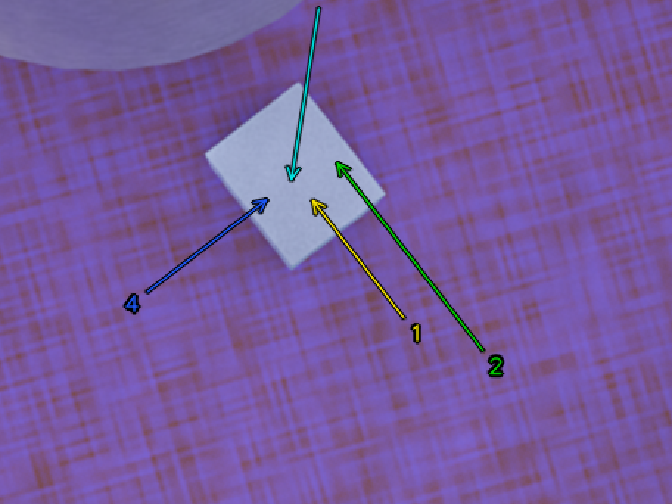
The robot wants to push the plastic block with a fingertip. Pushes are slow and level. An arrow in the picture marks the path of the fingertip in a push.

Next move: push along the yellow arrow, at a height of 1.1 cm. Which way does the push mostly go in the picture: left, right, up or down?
up

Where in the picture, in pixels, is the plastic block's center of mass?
(294, 180)

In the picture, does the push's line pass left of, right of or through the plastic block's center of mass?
Through it

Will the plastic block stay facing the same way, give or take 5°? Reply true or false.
true
